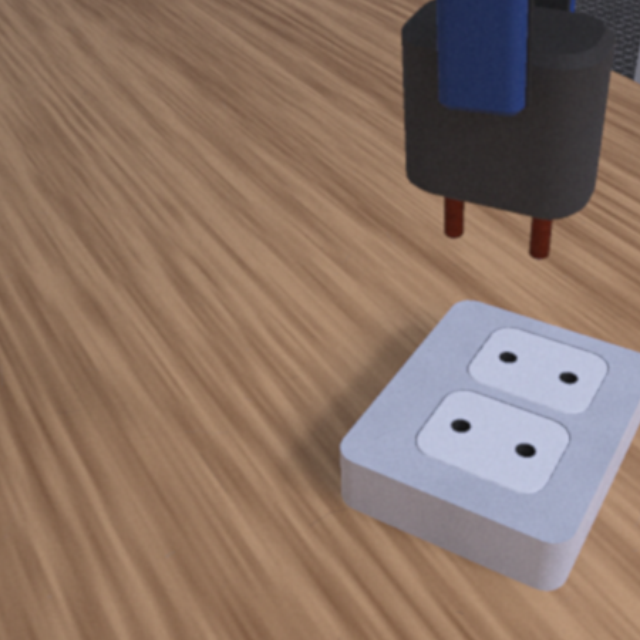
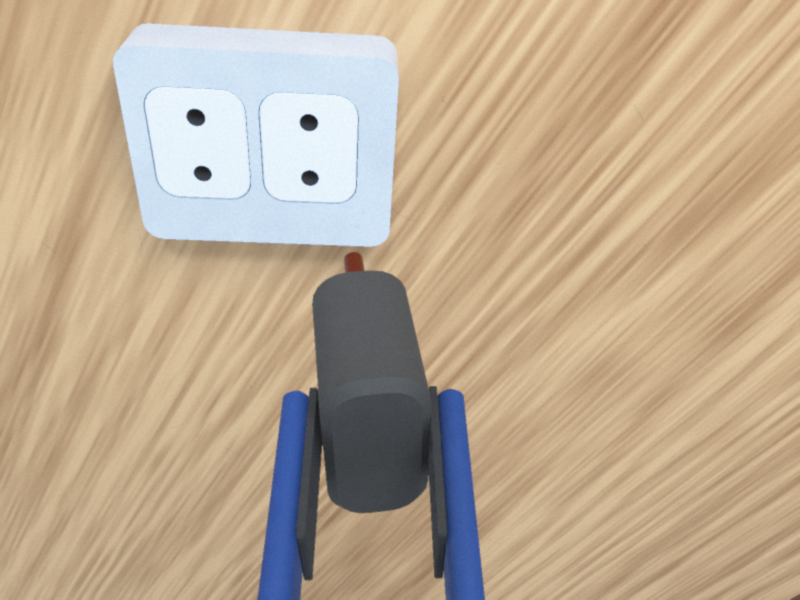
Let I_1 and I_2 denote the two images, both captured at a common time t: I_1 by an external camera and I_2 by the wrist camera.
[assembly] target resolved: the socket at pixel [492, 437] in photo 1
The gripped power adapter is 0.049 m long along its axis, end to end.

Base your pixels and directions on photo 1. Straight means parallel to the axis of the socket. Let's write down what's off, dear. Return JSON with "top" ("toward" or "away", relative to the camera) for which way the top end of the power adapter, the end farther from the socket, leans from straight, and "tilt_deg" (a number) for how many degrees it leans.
{"top": "toward", "tilt_deg": 6}
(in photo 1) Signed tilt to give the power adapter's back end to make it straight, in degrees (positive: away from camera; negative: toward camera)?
+6°
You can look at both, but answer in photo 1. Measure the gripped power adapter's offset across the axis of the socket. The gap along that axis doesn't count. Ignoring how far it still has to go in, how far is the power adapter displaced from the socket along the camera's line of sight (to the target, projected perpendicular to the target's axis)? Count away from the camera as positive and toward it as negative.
-15.3 mm
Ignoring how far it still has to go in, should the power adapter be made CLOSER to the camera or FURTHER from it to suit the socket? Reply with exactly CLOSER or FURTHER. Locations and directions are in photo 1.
FURTHER
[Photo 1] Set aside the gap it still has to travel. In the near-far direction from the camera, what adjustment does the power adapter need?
Move it farther from the camera.
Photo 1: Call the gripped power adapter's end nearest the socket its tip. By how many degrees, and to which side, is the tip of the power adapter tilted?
2° to the right
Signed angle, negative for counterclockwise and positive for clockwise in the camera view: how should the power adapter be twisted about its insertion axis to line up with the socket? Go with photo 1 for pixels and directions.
3°
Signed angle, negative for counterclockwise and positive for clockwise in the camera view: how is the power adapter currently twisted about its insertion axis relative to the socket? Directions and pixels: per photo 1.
-3°
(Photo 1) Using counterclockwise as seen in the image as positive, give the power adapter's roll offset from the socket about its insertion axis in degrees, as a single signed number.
3
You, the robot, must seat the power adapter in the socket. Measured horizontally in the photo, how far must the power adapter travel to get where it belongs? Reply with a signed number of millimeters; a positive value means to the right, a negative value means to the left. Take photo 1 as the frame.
+4.3 mm
